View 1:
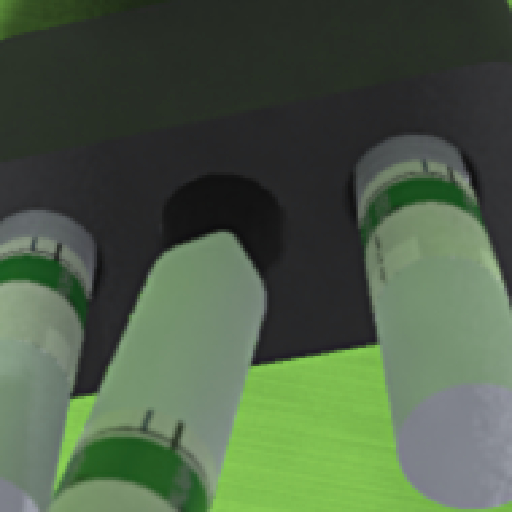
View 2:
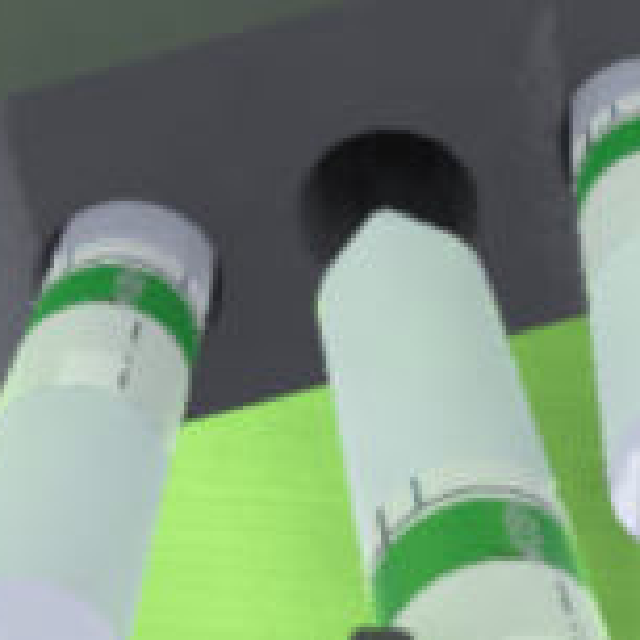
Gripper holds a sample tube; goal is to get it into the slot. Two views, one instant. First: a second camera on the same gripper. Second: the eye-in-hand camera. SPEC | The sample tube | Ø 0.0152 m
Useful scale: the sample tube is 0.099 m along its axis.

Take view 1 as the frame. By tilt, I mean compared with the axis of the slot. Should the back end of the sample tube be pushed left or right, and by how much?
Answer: Right, 9.0°
